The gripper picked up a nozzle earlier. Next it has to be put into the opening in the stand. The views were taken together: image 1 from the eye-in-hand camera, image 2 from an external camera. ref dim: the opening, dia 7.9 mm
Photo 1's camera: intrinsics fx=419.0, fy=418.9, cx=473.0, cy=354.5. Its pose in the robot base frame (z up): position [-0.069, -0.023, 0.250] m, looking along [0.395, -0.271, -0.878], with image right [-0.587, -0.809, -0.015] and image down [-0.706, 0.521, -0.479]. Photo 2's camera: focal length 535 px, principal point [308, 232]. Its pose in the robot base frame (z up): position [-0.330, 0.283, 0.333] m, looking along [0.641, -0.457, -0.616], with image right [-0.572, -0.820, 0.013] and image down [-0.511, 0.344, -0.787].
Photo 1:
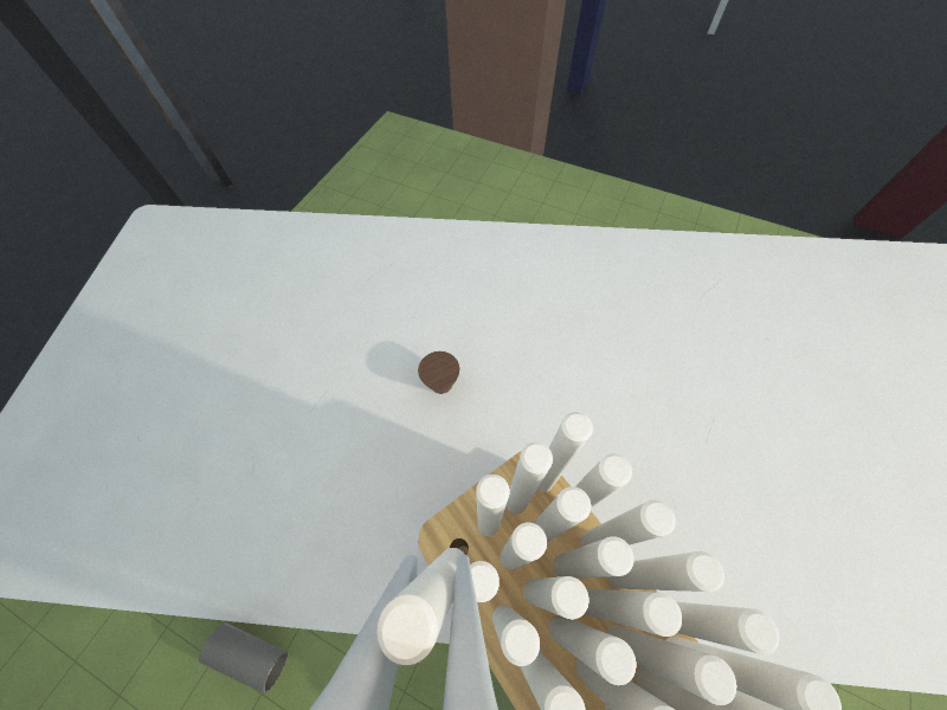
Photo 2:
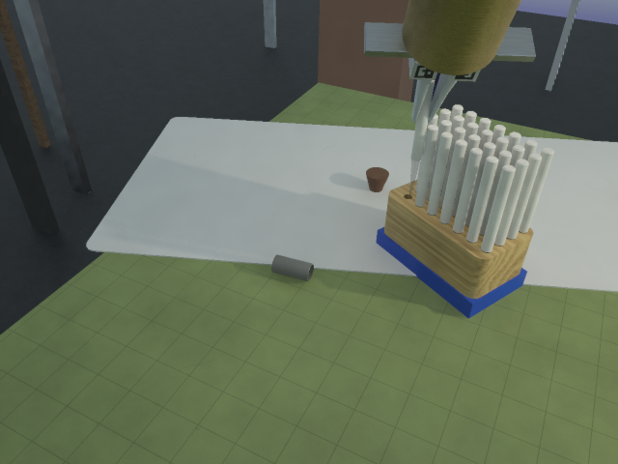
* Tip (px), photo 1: [462, 549]
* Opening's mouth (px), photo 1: [459, 548]
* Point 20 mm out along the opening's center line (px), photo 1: [456, 544]
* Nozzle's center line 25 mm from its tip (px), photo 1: [457, 556]
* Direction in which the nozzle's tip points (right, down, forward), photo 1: [0.04, 0.34, 0.94]
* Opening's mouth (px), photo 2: [408, 196]
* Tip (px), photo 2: [410, 195]
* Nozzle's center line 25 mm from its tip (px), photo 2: [413, 174]
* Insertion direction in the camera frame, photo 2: [-0.01, 0.79, 0.62]
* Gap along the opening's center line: 2.0 mm
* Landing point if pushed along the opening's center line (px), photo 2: [409, 197]
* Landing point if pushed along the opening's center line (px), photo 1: [462, 550]

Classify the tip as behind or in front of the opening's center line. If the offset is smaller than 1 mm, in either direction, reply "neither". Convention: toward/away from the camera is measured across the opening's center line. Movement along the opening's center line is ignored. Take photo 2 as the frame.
neither

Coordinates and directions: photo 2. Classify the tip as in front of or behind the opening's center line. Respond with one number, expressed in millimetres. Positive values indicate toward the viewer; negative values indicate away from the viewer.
0.2

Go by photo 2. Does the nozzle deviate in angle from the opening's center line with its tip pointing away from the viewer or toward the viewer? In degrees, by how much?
8.9° away

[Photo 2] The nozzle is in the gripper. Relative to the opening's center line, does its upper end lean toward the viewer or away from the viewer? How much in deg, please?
8.9° toward

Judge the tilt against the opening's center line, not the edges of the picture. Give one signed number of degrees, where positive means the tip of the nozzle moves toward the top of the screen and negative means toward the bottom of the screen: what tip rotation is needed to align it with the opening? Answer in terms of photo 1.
-8.8

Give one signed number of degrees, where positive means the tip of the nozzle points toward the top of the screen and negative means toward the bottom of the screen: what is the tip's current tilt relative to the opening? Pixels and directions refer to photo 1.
8.8
